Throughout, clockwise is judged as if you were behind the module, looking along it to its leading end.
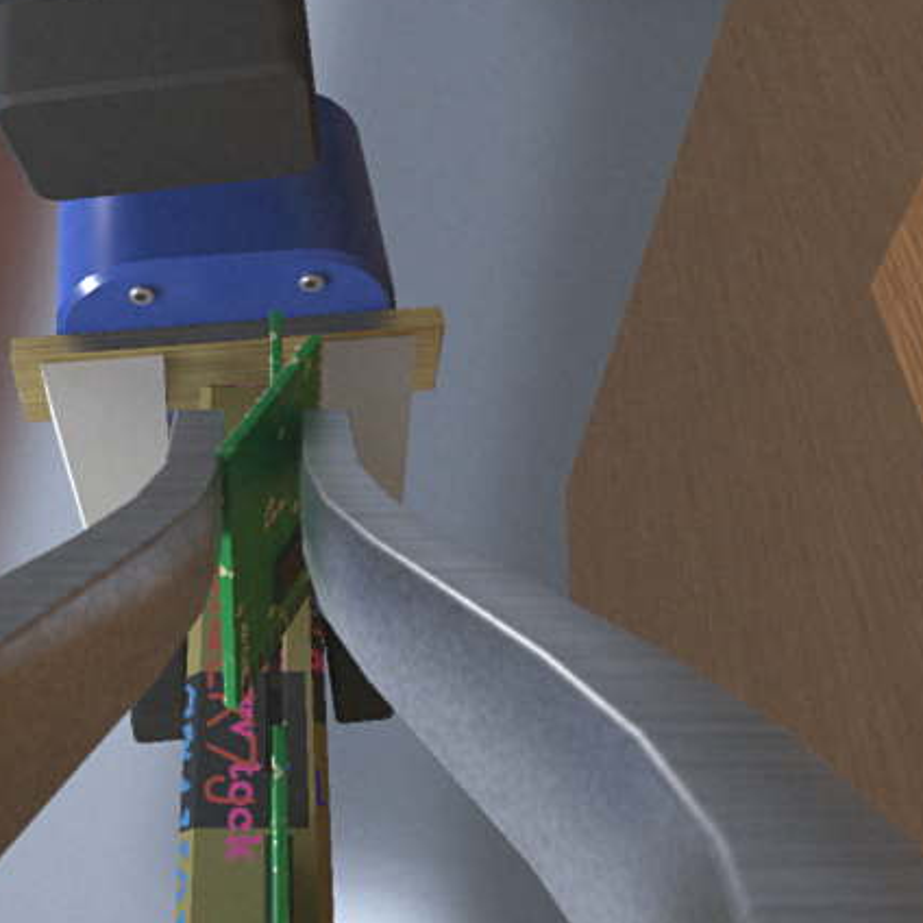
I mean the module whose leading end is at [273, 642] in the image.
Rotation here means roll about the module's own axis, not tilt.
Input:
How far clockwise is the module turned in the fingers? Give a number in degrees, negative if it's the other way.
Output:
28
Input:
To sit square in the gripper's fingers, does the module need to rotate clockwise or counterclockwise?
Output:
Counterclockwise
